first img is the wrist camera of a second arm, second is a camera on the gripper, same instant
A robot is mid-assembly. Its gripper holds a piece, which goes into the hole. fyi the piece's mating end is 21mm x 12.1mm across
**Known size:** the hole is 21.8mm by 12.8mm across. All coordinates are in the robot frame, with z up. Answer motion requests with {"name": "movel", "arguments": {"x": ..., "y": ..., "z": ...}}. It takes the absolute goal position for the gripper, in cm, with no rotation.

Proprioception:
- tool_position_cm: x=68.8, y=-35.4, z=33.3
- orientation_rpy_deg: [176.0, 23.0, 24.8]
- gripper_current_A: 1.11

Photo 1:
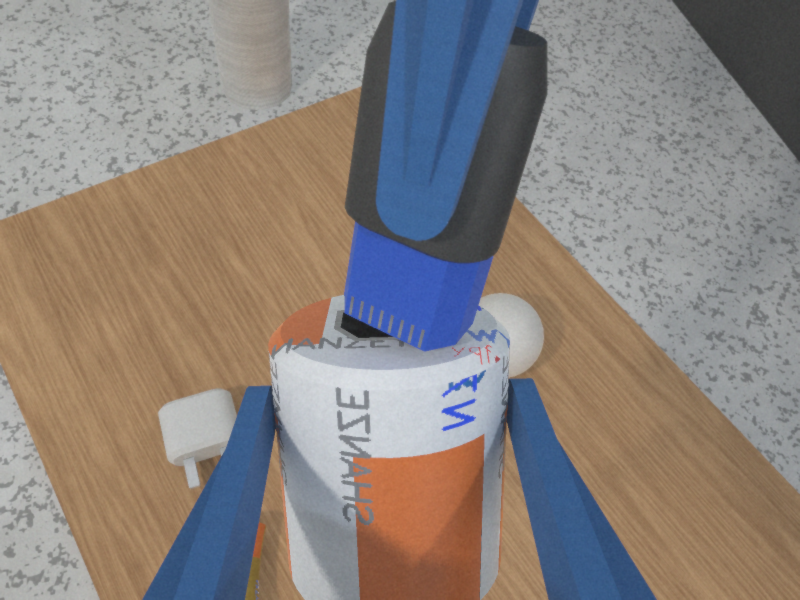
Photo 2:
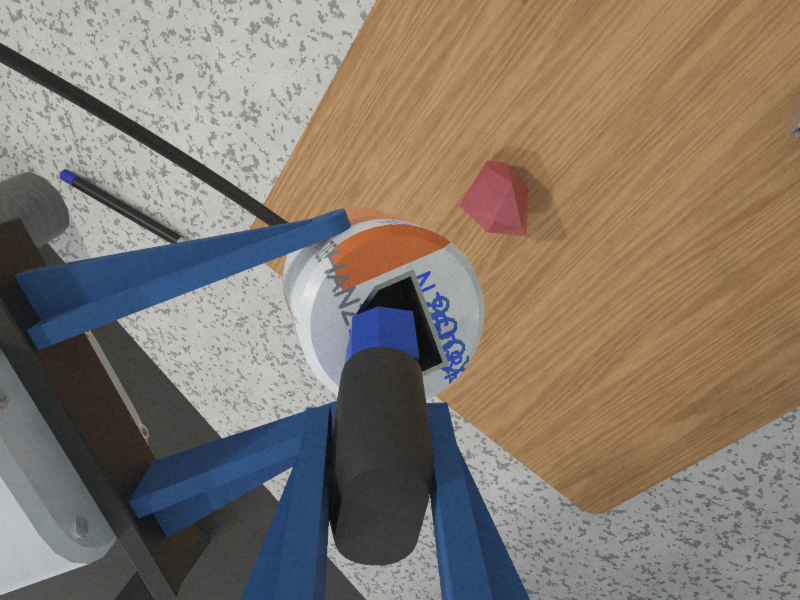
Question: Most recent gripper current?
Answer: 1.11 A
